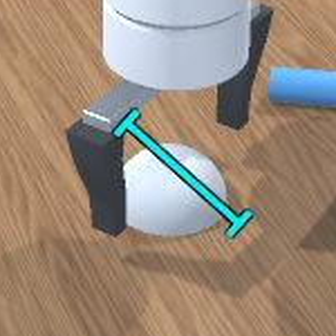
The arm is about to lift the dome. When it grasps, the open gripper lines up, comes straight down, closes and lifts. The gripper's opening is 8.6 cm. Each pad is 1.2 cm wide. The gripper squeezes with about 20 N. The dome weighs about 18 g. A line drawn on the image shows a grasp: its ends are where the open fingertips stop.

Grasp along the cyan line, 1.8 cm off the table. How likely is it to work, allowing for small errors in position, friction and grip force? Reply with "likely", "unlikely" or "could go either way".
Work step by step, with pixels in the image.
Open fingertips: (126, 123) and (239, 223)
Way in: clear.
The fingers overlap it by 0.7 cm from their tips.
They meet a corner or a slope.
That's too steep for friction to hold.
Answer: unlikely
